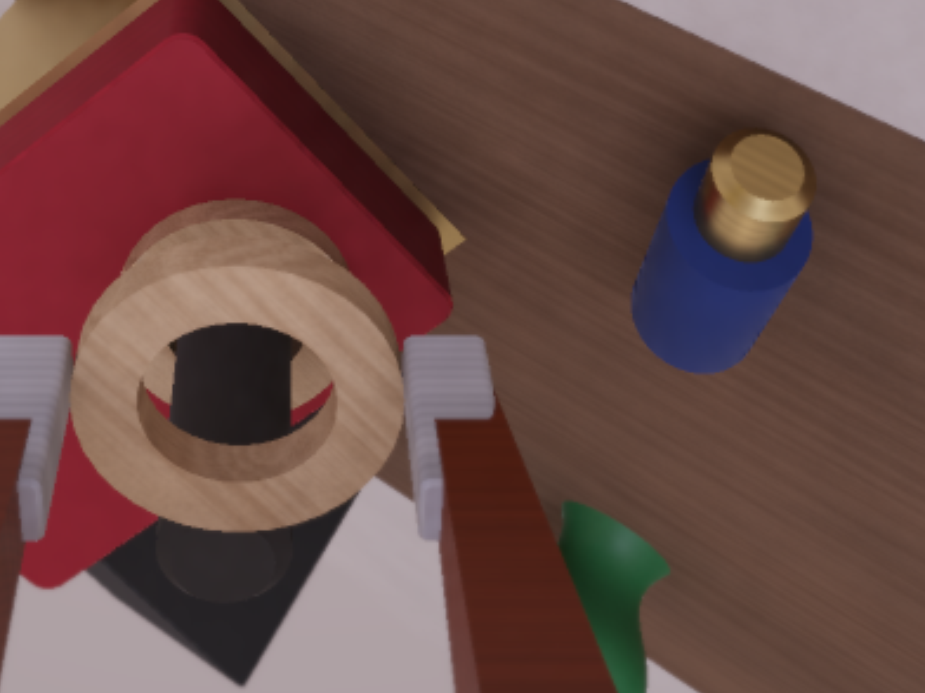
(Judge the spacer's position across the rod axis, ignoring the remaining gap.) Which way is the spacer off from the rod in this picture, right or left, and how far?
Right, 0.7 mm
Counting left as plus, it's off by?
-0.7 mm
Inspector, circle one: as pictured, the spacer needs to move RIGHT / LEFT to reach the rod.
Left
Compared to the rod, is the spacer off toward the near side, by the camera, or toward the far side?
Toward the near side, 27.7 mm.
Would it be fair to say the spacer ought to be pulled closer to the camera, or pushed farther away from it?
pushed
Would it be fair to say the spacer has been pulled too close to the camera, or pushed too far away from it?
pulled
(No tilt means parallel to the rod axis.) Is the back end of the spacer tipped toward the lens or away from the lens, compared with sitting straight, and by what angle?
Away from the lens, 2°
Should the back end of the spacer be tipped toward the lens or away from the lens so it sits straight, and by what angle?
Toward the lens, 2°
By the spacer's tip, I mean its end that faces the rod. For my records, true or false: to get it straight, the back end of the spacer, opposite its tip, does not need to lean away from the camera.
True
